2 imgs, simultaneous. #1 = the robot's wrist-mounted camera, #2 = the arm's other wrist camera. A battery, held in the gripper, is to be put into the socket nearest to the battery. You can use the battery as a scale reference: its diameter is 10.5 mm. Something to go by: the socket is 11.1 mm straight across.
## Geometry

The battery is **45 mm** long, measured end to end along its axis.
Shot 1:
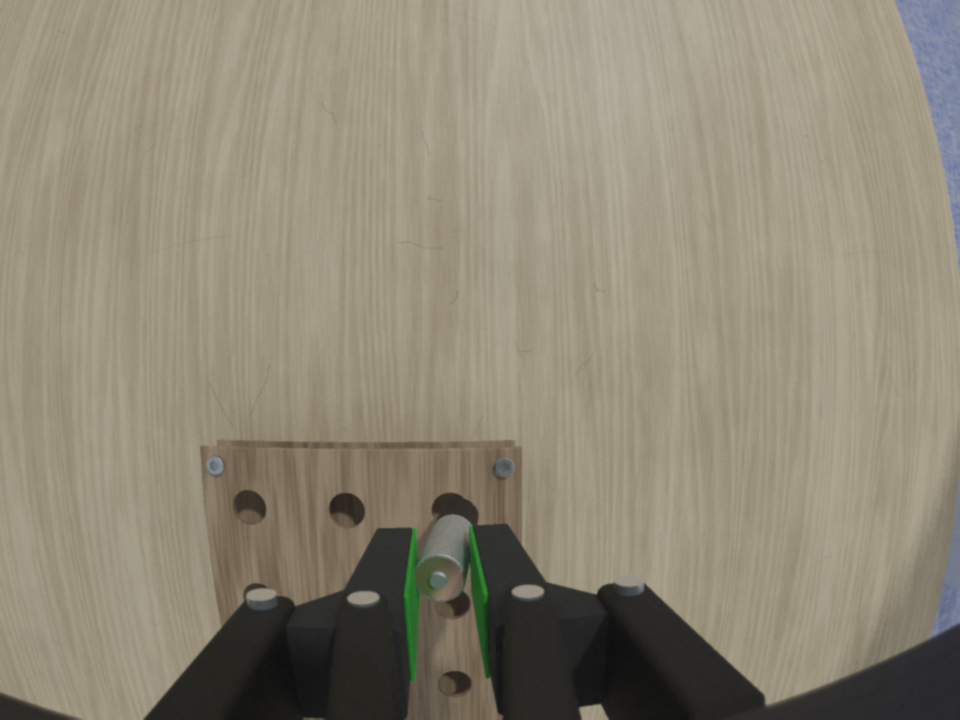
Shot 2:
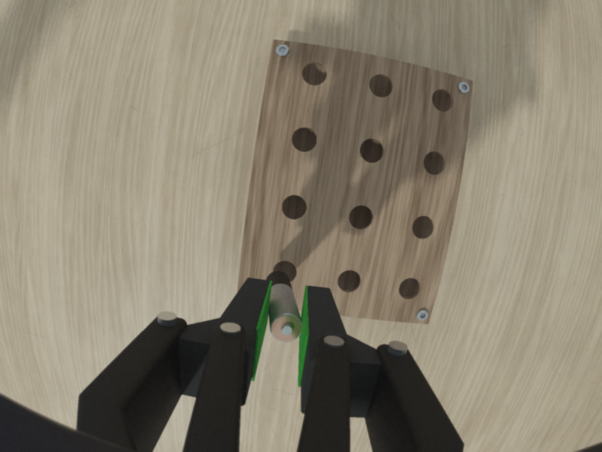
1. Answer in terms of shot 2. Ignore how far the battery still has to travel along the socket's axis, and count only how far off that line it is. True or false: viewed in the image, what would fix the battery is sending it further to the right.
True
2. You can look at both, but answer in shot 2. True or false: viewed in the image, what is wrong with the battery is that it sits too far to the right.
False
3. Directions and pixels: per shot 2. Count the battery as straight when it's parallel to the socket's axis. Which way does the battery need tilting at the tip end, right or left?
Right
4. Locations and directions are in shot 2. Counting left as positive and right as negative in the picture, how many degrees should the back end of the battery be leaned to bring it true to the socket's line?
8°
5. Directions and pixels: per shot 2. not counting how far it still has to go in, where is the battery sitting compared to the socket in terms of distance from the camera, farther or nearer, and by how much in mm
farther, 1.6 mm
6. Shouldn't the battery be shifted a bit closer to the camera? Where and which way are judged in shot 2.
Yes
